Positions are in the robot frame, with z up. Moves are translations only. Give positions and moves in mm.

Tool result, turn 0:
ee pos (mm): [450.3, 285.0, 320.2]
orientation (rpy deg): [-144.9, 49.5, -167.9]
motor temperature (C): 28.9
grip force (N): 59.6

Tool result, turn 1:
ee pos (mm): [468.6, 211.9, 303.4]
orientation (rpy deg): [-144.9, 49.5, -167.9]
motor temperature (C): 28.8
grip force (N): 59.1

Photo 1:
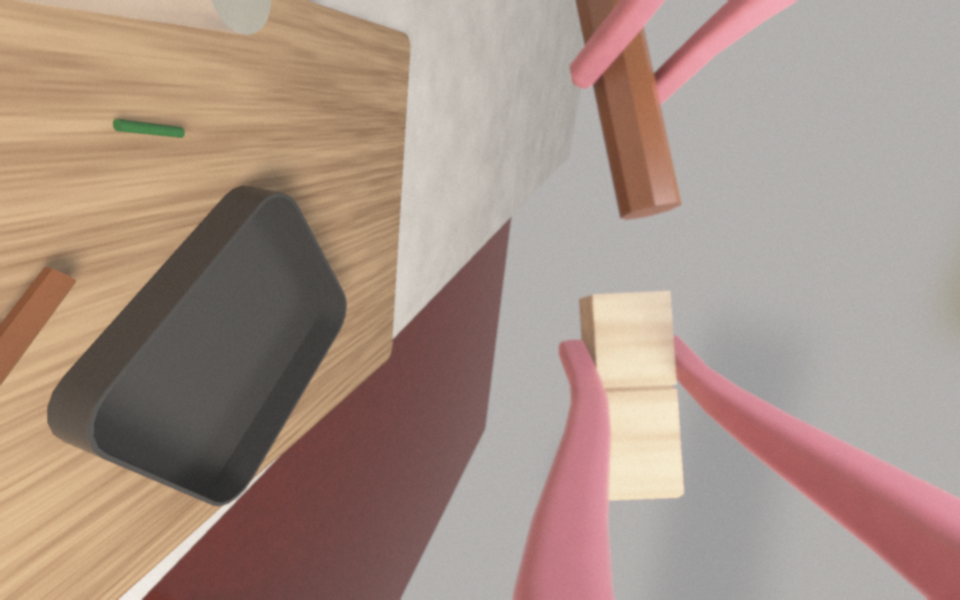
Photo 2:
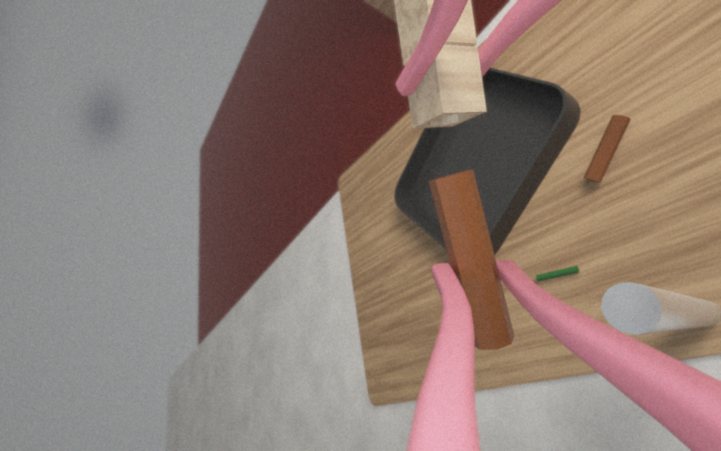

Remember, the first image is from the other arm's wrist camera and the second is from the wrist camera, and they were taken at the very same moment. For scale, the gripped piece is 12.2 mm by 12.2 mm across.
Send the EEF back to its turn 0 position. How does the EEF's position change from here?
[-18.3, 73.1, 16.8]
